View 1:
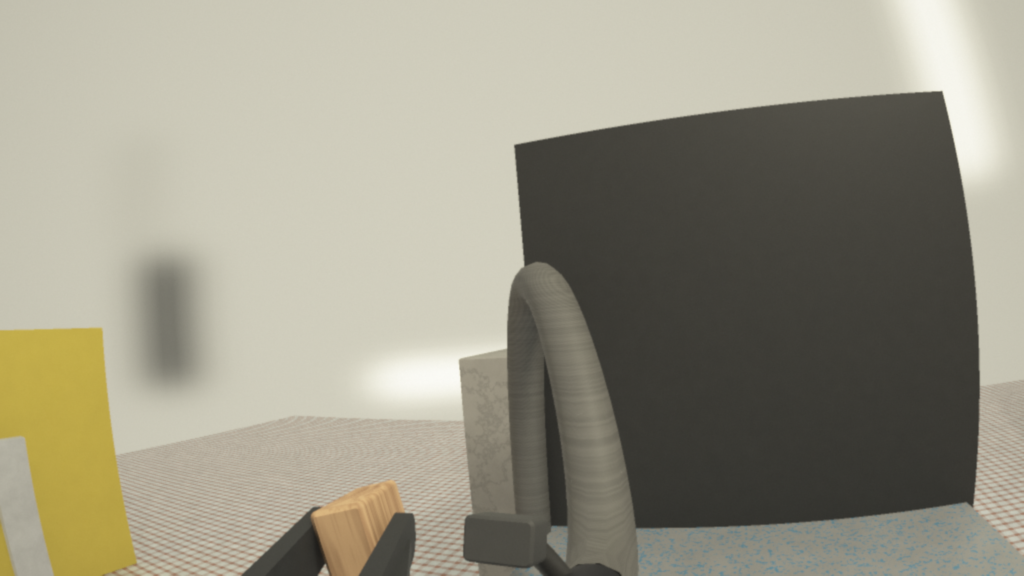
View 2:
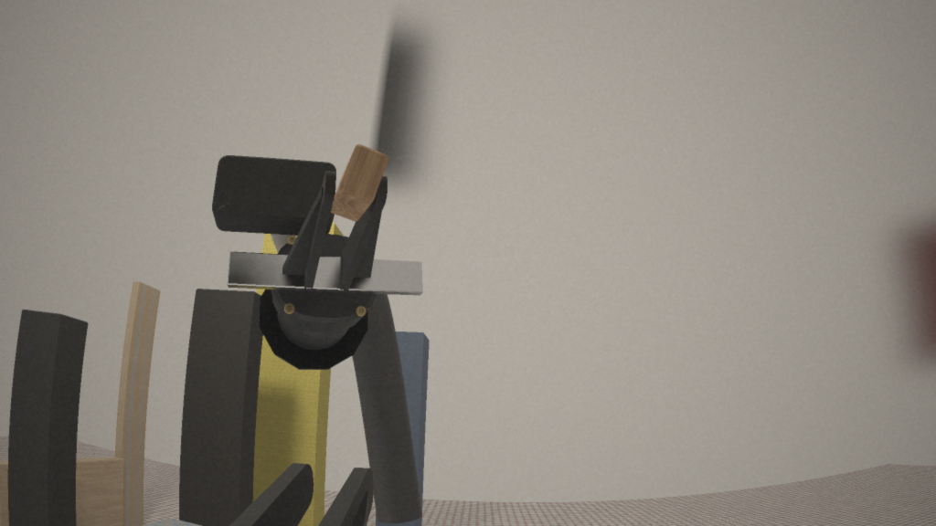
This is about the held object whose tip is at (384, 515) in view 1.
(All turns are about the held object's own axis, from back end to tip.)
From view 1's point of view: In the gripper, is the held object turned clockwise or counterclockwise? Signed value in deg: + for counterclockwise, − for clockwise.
16.6

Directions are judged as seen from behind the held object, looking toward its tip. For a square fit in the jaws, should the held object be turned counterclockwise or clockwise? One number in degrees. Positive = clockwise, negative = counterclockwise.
16.6

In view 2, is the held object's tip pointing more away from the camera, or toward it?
Toward
